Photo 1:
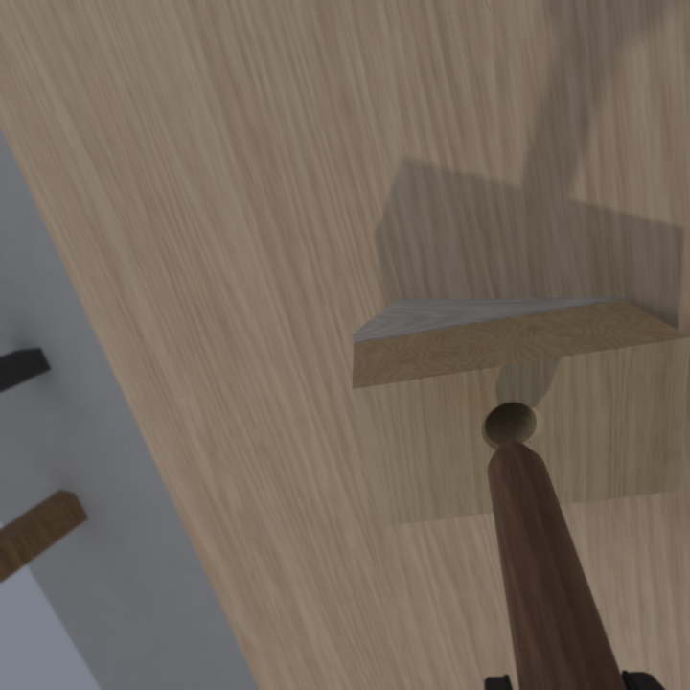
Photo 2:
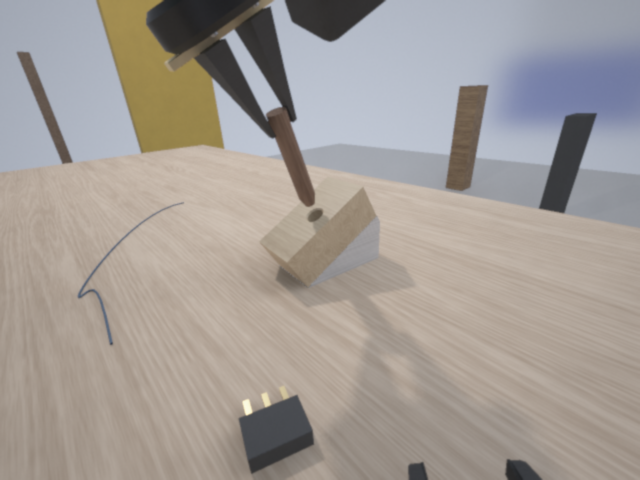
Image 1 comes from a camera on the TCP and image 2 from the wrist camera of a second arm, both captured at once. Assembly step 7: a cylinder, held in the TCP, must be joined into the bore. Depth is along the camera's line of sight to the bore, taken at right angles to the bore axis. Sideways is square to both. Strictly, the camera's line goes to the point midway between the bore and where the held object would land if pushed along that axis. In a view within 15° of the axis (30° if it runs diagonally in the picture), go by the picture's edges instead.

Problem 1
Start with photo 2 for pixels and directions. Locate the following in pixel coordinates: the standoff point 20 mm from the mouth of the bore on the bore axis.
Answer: (305, 201)
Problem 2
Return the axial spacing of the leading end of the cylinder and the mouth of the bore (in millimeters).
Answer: 12.2 mm
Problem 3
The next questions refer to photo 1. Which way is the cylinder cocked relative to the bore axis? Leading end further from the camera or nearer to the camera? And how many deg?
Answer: further, 8 degrees
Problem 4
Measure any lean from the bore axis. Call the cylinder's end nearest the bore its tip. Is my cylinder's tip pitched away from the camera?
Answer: Yes.
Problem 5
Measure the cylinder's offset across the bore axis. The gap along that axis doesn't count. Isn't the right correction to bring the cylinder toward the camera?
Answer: Yes
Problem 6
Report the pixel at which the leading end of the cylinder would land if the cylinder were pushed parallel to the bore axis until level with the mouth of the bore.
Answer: (502, 434)
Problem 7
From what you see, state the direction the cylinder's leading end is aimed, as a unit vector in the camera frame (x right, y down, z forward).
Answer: [0.21, -0.30, 0.93]
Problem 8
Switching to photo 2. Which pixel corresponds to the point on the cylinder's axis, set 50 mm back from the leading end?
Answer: (294, 161)
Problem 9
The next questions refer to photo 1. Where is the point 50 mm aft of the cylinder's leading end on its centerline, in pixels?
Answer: (539, 561)
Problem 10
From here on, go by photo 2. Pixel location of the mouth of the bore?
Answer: (314, 214)
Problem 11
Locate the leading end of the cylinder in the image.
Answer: (310, 203)
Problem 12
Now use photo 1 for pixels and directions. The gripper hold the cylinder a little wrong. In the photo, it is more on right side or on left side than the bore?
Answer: Left side
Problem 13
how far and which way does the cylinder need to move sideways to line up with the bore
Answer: 4.2 mm right
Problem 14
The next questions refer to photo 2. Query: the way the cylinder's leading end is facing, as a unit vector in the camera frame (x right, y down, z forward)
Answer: [0.27, 0.69, 0.67]
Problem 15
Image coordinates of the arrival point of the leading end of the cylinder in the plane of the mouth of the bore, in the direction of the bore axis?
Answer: (315, 212)
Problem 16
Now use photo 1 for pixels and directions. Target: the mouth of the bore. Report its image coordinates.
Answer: (512, 427)
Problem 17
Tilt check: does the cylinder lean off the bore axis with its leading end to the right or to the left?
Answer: right
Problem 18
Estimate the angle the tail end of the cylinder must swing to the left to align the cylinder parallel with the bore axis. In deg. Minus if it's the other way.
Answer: -6
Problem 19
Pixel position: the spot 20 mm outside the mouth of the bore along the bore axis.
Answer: (530, 460)
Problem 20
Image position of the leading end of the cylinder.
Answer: (512, 454)
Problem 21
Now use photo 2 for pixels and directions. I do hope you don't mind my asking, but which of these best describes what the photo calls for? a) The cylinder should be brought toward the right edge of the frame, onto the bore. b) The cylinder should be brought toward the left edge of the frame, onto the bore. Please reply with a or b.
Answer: b
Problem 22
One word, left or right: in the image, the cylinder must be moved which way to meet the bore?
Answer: left
